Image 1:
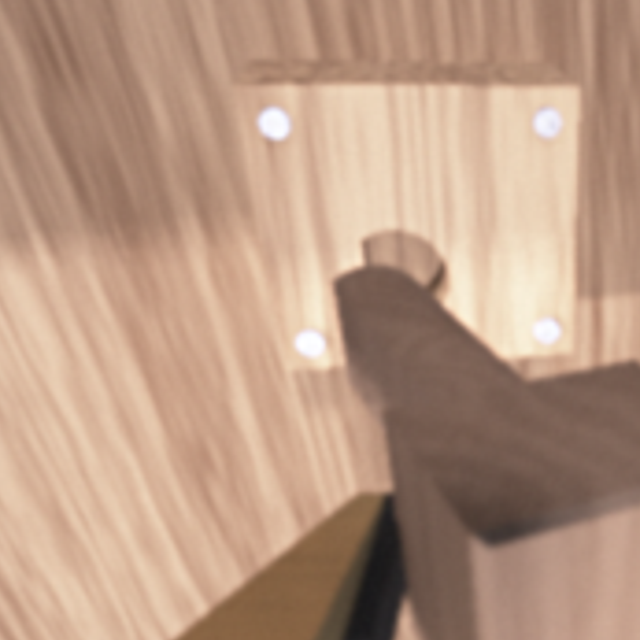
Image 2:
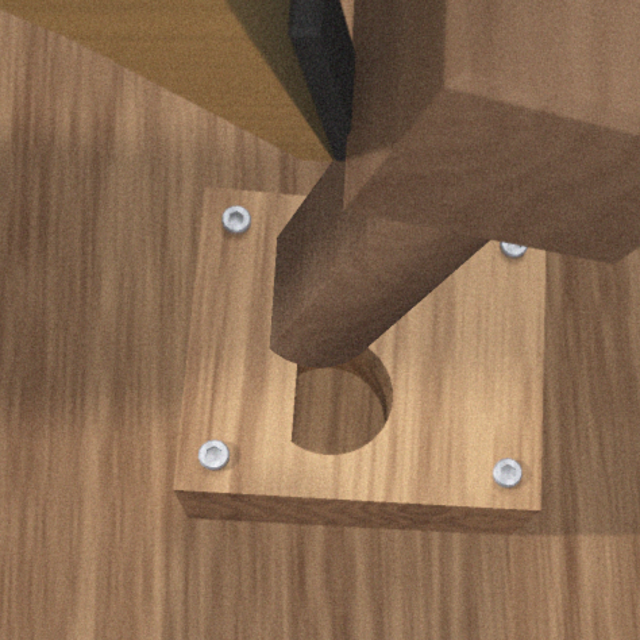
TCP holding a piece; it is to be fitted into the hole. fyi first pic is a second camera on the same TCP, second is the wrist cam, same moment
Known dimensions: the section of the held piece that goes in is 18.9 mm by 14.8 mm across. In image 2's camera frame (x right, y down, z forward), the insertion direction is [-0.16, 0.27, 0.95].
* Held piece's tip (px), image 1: (374, 325)
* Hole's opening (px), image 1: (397, 281)
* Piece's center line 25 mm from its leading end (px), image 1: (428, 388)
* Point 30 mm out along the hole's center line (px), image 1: (401, 348)
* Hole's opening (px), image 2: (331, 394)
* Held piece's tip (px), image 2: (312, 299)
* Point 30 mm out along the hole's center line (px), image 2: (338, 337)
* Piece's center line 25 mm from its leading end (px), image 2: (377, 228)
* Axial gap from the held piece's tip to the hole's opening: 31.3 mm
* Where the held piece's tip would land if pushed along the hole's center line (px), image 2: (309, 365)
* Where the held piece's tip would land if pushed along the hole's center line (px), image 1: (373, 258)
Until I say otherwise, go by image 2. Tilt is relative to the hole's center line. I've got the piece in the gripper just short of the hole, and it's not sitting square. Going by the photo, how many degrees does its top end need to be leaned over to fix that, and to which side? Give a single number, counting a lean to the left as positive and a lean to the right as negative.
16°
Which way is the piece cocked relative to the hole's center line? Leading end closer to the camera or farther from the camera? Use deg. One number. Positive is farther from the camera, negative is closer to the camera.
-2
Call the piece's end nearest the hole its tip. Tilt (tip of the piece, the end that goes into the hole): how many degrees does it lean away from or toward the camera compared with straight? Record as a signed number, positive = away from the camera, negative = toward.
-2°
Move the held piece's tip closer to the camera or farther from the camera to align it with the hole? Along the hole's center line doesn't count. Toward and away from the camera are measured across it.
Closer
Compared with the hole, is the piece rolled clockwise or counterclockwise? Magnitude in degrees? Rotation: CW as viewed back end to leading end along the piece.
1° counterclockwise
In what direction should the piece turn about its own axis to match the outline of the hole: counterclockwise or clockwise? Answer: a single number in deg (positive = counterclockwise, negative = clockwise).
-1
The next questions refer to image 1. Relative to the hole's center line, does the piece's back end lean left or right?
Right
